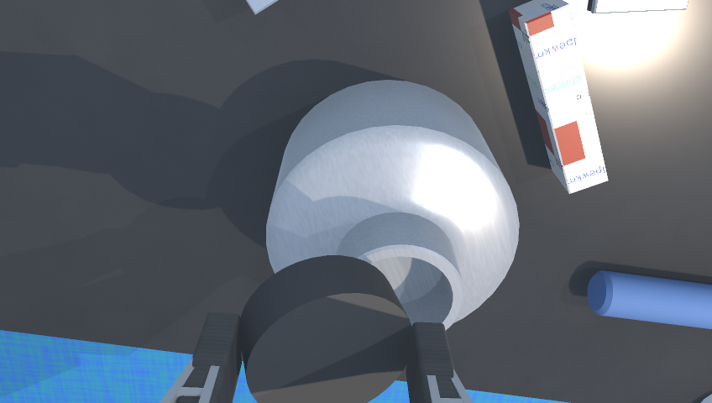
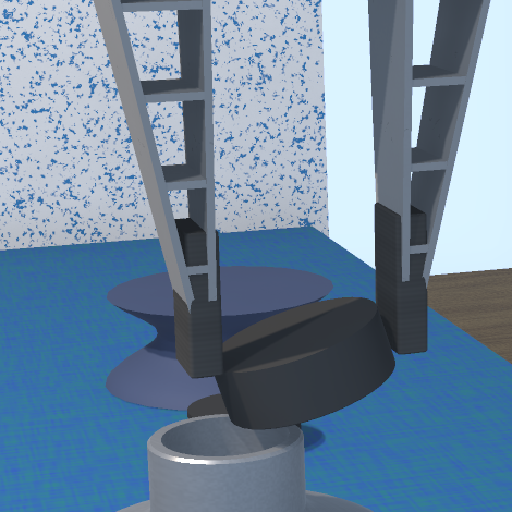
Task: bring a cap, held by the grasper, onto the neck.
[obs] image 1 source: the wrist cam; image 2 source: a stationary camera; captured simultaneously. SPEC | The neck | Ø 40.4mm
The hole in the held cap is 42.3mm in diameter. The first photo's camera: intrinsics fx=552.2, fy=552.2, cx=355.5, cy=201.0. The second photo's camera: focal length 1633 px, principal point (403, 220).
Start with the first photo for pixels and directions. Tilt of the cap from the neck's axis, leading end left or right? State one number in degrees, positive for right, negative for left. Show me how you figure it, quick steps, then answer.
Leading end at (319, 319)
10 mm back along its center line: (327, 343)
If it were straight, that would be at (317, 343)
The difference has a component of 10.3 px right
At about 3.64 px/mm, that's 10.3 / 3.64 = 2.8 mm
Its back end leans asin(2.8 / 10) = 16° that way, so its leading end points left
Answer: -16
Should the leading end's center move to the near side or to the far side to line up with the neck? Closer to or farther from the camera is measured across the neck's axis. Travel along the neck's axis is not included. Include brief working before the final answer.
The first photo: leading end at (319, 319), neck at (398, 300)
The second photo: leading end at (312, 389), neck at (225, 435)
Let g be the gap along the axis, d the offset away from the first photo's camera, and s the offset to the right in the first photo
s ≈ -23.9 mm
In the first photo it looks 2.8 mm out along the axis: 0.64 g + 0.76 d + 0.08 s = 2.8
In the second photo it looks 10.8 mm out along the axis: 0.95 g + 0.29 d - 0.09 s = 10.8
Solving: g = 9.7 mm, d = -2.0 mm
Answer: far side
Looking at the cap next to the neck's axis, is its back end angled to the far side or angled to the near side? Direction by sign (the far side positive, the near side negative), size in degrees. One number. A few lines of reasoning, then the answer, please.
Leading end at (319, 319)
10 mm back along its center line: (327, 343)
If it were straight, that would be at (317, 343)
The difference has a component of 1.4 px to the far side
At about 2.72 px/mm, that's 1.4 / 2.72 = 0.5 mm
Its back end leans asin(0.5 / 10) = 3° that way, so its leading end points to the near side
Answer: 3
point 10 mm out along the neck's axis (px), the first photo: (401, 323)
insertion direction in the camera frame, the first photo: [-0.01, -0.49, 0.87]
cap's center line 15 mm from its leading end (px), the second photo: (294, 337)
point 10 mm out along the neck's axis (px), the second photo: (223, 398)
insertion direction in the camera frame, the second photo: [0.02, 0.98, 0.18]
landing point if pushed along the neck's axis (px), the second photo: (313, 424)
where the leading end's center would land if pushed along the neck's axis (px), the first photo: (320, 297)
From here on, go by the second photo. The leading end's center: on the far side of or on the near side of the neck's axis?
far side
